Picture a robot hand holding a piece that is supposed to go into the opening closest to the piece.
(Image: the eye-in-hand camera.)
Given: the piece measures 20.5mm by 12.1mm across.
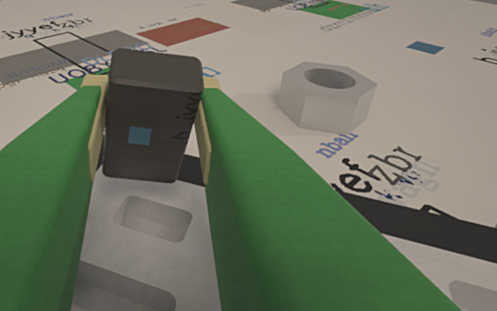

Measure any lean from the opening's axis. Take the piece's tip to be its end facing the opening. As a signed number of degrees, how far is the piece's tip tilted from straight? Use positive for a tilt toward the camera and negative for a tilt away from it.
-16°
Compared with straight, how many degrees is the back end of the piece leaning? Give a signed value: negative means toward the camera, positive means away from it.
-16°
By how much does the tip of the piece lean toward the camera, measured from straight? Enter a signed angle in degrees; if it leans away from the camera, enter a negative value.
-16°
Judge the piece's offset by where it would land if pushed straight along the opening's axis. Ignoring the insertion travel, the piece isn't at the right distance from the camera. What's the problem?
It's too far from the camera.
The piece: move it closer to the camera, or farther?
Closer
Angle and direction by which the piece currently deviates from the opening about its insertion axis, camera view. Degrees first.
21° counterclockwise
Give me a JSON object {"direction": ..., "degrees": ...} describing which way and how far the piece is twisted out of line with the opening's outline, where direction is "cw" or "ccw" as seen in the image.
{"direction": "ccw", "degrees": 21}
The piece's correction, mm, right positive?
3.8 mm
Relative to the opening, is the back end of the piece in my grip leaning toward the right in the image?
Yes
